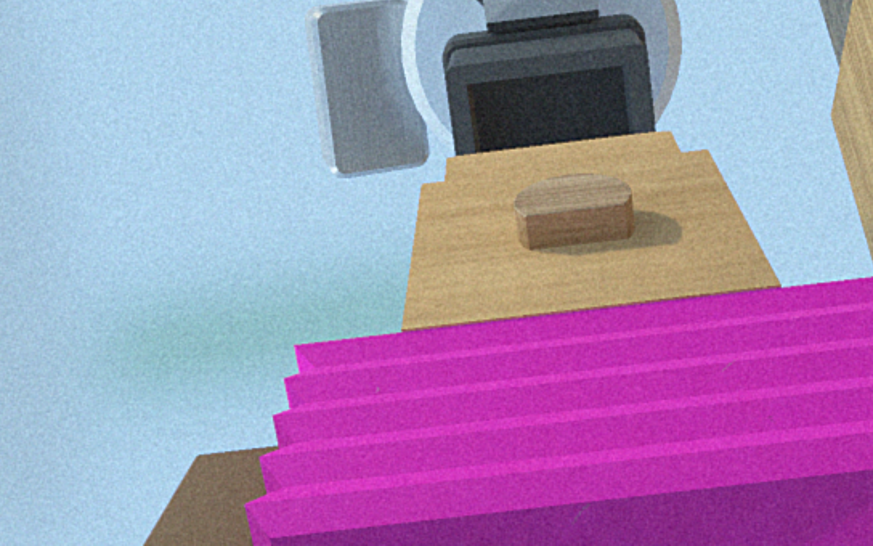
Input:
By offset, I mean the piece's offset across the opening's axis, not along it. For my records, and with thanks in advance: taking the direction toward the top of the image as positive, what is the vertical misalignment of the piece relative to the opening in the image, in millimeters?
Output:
+2.6 mm
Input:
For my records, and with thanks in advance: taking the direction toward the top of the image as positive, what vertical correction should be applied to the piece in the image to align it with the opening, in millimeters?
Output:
-2.6 mm
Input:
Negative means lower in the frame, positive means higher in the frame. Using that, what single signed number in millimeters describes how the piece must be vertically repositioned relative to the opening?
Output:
-2.6 mm
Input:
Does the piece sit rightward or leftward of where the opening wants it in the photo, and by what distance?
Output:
Leftward, 0.6 mm
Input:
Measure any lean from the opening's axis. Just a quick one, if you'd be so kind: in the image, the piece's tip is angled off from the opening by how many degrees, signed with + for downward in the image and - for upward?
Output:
-6°
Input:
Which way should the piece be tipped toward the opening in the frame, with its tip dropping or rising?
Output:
dropping
